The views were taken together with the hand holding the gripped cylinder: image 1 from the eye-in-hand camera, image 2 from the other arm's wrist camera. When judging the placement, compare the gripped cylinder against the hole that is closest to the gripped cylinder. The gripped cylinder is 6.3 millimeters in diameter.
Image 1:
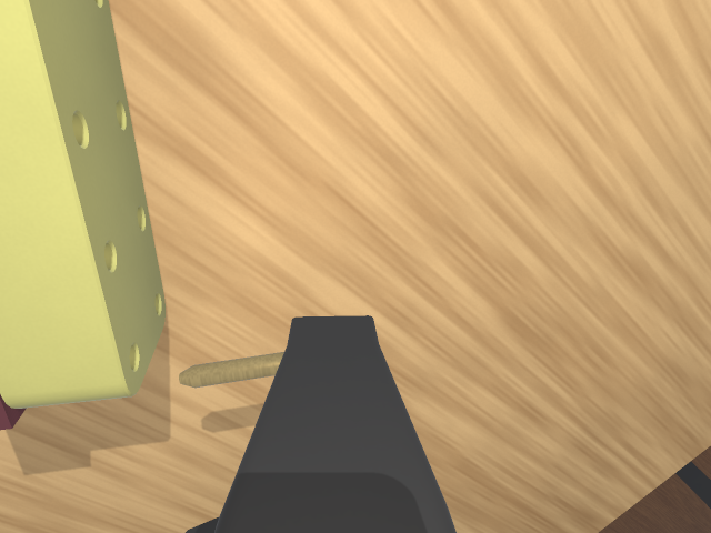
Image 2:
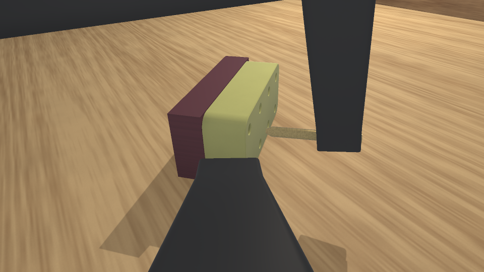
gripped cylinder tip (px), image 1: [180, 378]
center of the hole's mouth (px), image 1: [134, 357]
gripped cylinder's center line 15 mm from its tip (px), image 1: [235, 370]
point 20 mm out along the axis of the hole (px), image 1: [210, 350]
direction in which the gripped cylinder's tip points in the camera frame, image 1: [-0.98, 0.12, -0.14]
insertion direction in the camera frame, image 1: [-0.98, 0.06, -0.17]
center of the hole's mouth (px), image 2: [249, 129]
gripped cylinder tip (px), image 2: [265, 131]
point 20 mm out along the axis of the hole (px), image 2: [280, 132]
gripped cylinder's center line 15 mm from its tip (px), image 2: [290, 133]
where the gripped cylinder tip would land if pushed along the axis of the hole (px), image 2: [247, 128]
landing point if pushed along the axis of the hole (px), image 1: [135, 383]
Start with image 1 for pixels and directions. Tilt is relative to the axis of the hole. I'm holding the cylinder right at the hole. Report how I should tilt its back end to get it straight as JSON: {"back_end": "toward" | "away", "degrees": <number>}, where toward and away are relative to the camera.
{"back_end": "away", "degrees": 2}
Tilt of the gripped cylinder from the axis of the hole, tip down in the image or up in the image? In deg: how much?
3° down
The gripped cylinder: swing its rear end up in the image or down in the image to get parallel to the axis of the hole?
down
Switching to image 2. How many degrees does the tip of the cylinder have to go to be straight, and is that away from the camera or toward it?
3°, away from the camera
